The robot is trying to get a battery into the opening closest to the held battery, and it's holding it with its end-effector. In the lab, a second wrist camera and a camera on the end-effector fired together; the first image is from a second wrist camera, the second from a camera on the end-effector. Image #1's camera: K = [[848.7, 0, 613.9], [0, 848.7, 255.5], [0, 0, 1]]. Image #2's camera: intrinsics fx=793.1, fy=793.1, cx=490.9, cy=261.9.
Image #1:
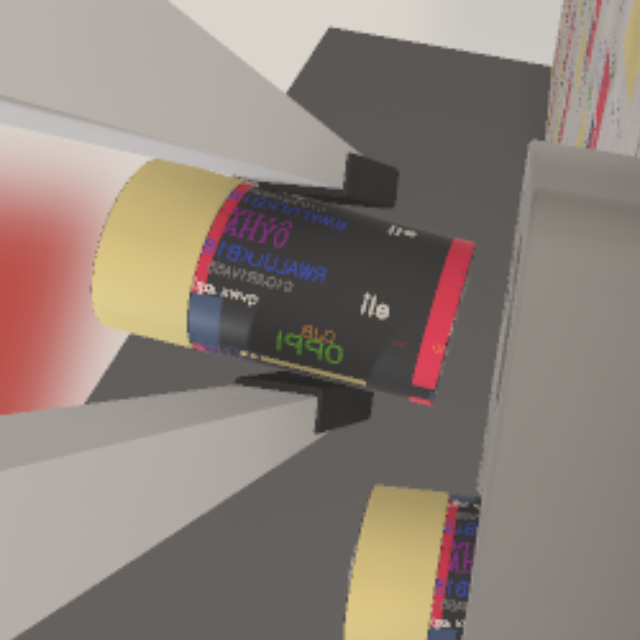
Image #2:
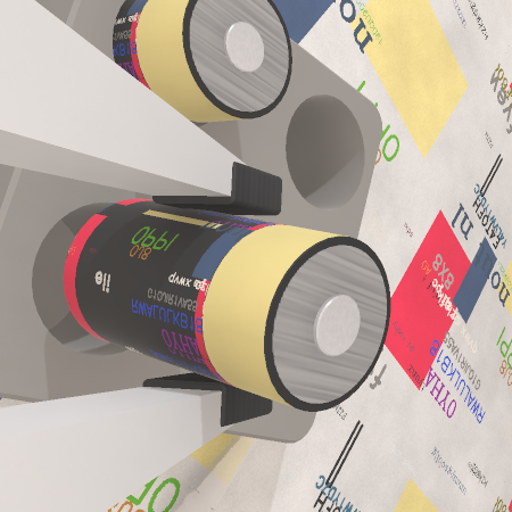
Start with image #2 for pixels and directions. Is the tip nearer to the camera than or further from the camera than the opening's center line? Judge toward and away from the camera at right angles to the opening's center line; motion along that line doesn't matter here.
Nearer
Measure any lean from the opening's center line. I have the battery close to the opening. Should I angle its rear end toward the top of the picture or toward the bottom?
Top
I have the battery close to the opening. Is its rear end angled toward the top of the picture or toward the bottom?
Bottom
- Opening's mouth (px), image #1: (509, 319)
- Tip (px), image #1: (455, 324)
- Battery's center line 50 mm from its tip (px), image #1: (197, 257)
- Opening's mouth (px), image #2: (108, 278)
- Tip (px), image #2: (134, 271)
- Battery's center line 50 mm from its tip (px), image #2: (292, 313)
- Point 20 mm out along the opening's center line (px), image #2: (165, 283)
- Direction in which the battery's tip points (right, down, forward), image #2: [-0.84, -0.16, 0.52]
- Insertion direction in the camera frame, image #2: [-0.86, -0.04, 0.51]
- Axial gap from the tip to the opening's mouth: 10.3 mm
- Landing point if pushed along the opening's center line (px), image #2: (106, 269)
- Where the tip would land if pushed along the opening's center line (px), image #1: (507, 330)
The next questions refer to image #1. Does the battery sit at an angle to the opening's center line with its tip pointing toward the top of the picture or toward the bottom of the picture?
Down
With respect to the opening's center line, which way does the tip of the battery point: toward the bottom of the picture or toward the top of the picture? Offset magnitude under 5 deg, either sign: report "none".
Down
